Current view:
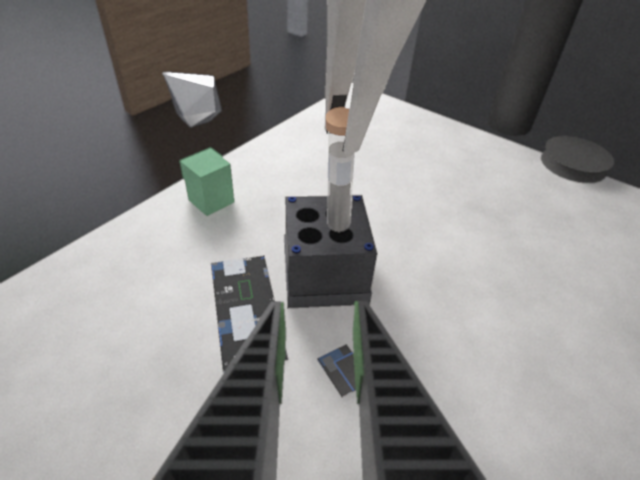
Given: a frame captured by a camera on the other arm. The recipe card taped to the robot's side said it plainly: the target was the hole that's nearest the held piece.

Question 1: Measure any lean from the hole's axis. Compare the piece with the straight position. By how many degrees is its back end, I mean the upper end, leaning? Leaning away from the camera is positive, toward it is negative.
-5.0°
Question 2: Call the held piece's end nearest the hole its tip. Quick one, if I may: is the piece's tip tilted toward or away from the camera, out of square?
Away
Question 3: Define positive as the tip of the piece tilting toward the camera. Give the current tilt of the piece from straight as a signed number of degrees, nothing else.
-5.0
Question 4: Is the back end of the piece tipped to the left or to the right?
left
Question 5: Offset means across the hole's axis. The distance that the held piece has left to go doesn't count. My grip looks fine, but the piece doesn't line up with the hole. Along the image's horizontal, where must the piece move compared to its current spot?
To the right of it.
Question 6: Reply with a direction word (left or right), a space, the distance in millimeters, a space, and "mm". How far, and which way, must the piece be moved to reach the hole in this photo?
right 2.5 mm
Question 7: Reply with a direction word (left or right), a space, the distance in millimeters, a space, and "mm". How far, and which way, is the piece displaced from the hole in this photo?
left 2.5 mm
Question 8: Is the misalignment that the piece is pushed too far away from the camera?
No
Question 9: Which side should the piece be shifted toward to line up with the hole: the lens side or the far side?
the far side
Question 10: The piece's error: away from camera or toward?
Toward the camera.
